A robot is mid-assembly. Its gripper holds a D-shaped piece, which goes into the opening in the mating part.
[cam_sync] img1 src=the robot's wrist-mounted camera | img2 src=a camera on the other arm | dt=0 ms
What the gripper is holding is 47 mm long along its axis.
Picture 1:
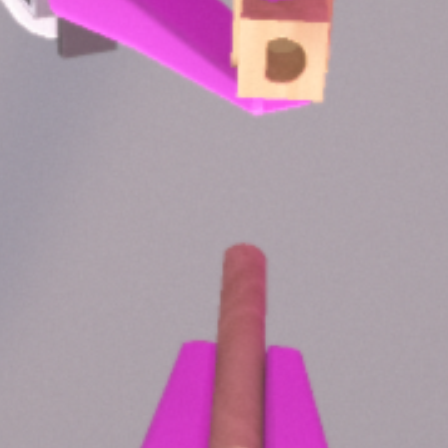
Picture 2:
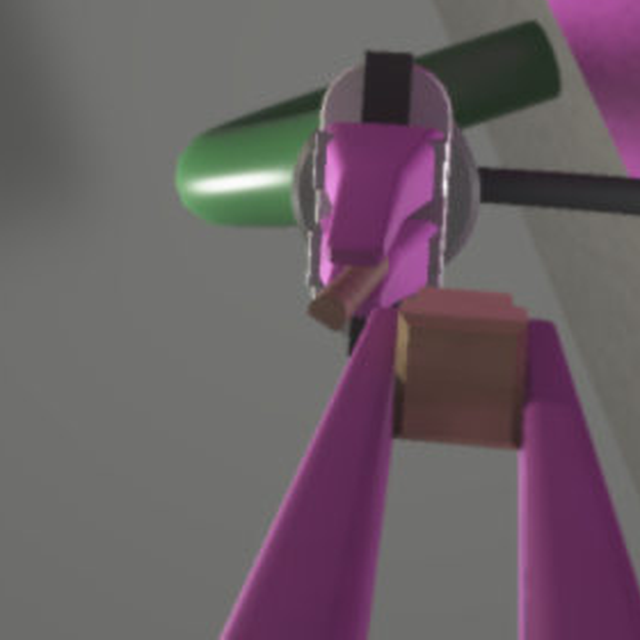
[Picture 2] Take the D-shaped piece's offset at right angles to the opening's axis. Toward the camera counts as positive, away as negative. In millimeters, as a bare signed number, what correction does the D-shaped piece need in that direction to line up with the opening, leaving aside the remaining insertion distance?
11.1
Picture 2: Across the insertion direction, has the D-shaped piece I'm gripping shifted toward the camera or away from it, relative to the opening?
It has shifted away from the camera.
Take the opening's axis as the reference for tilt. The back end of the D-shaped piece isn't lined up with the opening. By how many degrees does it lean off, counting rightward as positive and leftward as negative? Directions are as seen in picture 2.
+4°
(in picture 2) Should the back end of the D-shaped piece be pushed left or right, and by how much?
Left, 4°
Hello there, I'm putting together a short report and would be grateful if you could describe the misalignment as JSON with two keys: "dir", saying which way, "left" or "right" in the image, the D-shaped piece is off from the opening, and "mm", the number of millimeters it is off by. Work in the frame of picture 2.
{"dir": "left", "mm": 23.0}
